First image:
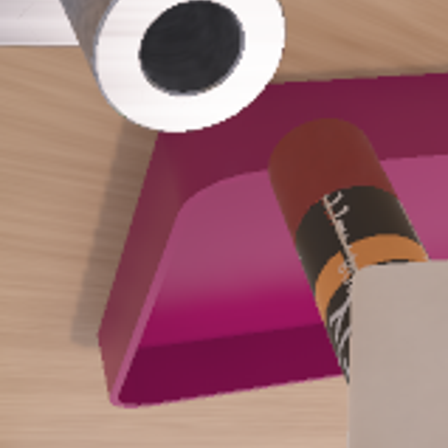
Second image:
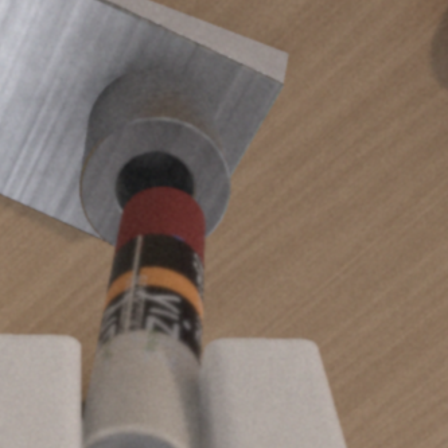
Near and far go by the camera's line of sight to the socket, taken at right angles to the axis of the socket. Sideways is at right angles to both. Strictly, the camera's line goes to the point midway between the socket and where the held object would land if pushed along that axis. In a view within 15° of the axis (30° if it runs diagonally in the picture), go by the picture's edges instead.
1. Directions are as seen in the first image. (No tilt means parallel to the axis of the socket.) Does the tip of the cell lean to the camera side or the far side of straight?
It leans to the far side, by 6°.

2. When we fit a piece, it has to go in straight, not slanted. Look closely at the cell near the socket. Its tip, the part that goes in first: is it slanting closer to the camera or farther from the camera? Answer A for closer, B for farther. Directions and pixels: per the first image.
B

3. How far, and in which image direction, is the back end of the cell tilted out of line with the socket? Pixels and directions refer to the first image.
5° to the left

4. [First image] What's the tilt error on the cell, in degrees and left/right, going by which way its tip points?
5° right

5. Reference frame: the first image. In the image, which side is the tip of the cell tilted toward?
Right

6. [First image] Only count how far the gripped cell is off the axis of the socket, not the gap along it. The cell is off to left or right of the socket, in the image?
Right

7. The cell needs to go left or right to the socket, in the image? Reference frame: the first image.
Left
